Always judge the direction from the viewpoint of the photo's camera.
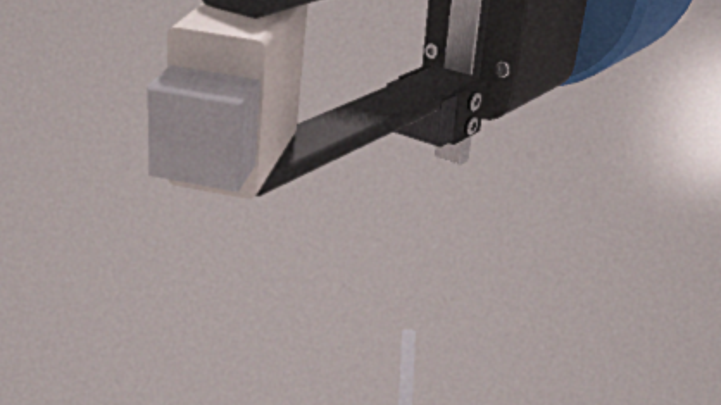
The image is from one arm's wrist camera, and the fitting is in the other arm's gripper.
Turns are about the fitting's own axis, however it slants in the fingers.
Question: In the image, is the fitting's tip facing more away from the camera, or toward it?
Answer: toward
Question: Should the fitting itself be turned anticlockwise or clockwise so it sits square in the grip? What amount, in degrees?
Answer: 4° anticlockwise
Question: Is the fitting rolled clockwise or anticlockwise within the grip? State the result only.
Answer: clockwise
